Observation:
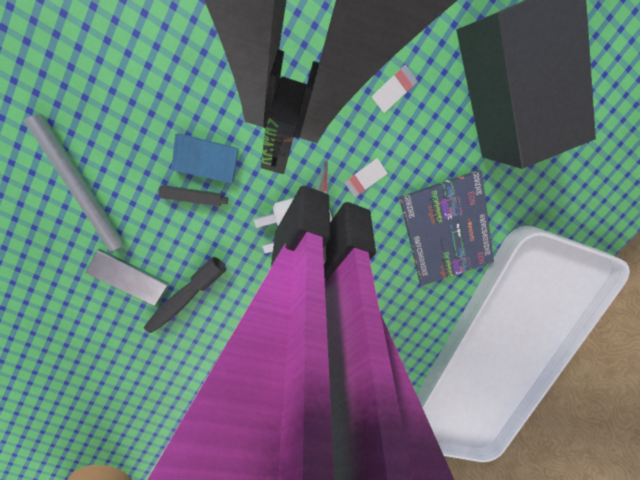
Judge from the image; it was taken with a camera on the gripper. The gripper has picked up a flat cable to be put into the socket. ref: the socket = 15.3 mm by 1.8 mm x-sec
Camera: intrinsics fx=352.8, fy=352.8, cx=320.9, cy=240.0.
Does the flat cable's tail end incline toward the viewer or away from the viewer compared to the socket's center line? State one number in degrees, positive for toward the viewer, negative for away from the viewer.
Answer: 0
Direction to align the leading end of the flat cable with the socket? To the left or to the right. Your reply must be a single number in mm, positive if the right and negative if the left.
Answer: -16.0
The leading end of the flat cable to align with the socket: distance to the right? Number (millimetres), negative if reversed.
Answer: -16.0
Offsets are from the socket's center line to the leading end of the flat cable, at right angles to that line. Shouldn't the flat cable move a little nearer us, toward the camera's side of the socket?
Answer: No
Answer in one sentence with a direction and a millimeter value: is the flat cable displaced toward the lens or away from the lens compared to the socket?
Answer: It is displaced 8.0 mm toward the lens.
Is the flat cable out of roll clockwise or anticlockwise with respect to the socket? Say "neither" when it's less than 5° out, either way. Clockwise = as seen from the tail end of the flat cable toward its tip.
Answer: neither
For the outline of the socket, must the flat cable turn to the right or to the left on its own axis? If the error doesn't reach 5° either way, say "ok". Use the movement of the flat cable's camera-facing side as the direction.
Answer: ok
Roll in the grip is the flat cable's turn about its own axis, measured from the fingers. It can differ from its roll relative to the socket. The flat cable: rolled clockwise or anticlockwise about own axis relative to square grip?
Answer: anticlockwise
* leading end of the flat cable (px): (321, 173)
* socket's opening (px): (275, 155)
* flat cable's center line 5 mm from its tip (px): (321, 188)
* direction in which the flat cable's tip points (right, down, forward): [0.02, -0.94, 0.35]
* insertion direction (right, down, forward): [0.18, -0.91, 0.37]
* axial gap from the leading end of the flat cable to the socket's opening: 7.5 mm
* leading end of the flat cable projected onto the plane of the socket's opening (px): (325, 154)
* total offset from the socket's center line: 17.9 mm
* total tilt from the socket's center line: 9°
